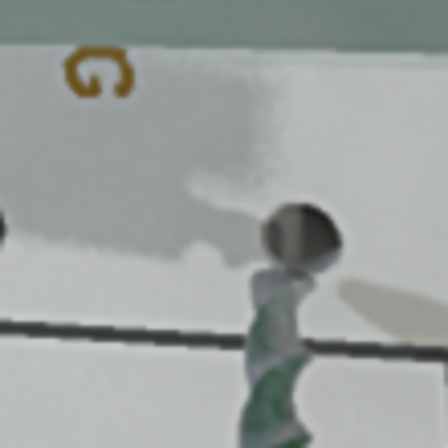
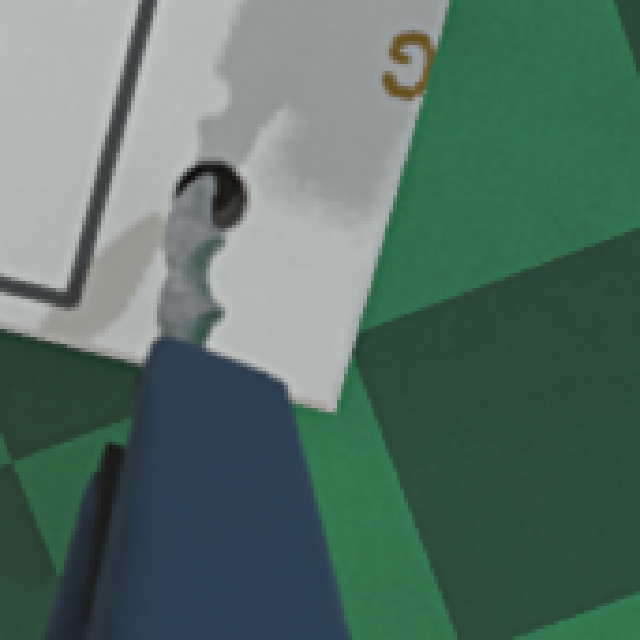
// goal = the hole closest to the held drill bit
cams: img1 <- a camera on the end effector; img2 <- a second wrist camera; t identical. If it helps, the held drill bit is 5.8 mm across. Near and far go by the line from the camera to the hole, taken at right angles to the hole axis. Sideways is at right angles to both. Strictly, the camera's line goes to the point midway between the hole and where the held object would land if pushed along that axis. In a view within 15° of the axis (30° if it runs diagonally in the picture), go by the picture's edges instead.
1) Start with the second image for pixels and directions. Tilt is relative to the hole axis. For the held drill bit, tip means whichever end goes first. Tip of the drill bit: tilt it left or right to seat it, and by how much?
Left by 2°
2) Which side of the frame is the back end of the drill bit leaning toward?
Left
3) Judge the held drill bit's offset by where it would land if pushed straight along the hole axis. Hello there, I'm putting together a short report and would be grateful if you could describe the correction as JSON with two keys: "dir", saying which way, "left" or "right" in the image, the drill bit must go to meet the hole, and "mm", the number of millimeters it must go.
{"dir": "right", "mm": 1.4}
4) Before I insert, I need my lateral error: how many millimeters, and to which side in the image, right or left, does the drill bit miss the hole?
1.4 mm, left
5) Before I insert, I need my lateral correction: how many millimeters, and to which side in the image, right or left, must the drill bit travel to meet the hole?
1.4 mm, right
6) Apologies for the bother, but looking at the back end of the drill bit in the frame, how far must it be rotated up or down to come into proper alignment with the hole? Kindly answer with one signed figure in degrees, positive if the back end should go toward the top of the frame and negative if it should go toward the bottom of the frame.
+17°
